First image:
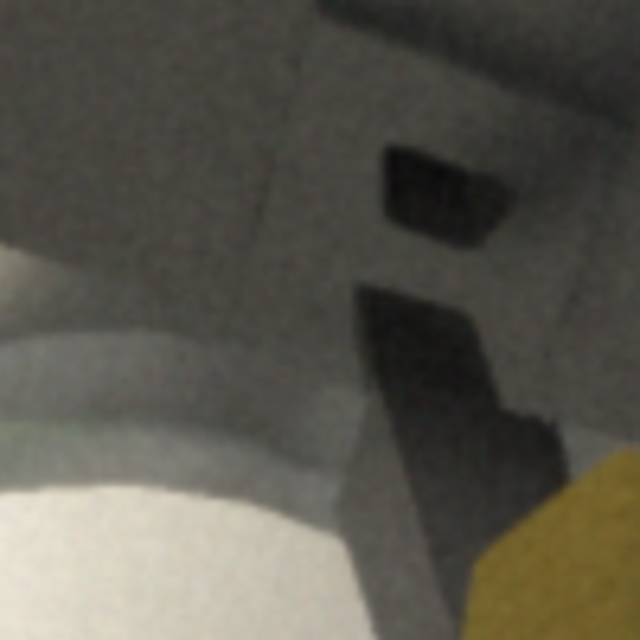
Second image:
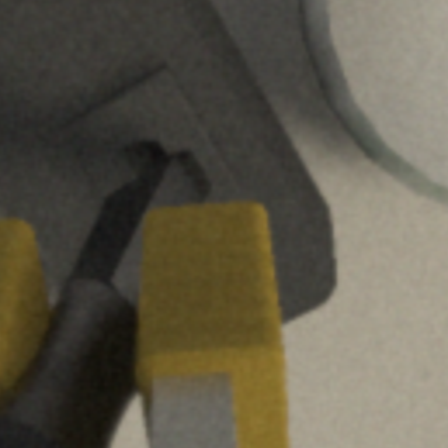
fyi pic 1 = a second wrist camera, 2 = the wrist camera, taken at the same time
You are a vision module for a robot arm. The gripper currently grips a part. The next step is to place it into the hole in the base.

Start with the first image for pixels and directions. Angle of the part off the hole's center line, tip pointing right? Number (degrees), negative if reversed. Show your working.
Tip at [405, 325]
20 mm back along its center line: [456, 503]
If it were straight, that would be at [420, 494]
The difference has a component of 35.1 px right
At about 18.82 px/mm, that's 35.1 / 18.82 = 1.9 mm
Its rear end leans asin(1.9 / 20) = 5° that way, so its tip points left
Answer: -5
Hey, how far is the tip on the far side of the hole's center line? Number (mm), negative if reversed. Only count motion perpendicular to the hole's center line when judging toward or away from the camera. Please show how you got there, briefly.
The first image: tip at [405, 325], hole at [441, 201]
The second image: tip at [187, 175], hole at [153, 167]
Let g be the gap along the axis, d the offset away from the first image's camera, and s the offset to the right in the first image
s ≈ -3.1 mm
In the first image it looks 6.9 mm out along the axis: 0.38 g + 0.92 d + 0.03 s = 6.9
In the second image it looks -0.5 mm out along the axis: 0.37 g - 0.89 d - 0.27 s = -0.5
Solving: g = 7.4 mm, d = 4.6 mm
Answer: +4.6
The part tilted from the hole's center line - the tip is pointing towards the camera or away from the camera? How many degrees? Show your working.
If it were straight, the part would be seen about 26° from end-on
It's seen about 28° from end-on
Its rear end leans 28 - 26 = 2° away from the camera, so its tip points towards the camera
Answer: 2° towards
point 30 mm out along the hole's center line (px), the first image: [474, 438]
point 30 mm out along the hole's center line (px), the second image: [120, 268]
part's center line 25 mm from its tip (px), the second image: [153, 243]
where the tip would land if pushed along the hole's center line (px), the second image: [192, 154]
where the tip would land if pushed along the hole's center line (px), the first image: [400, 273]
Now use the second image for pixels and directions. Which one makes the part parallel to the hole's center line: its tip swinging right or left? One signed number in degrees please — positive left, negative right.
+4
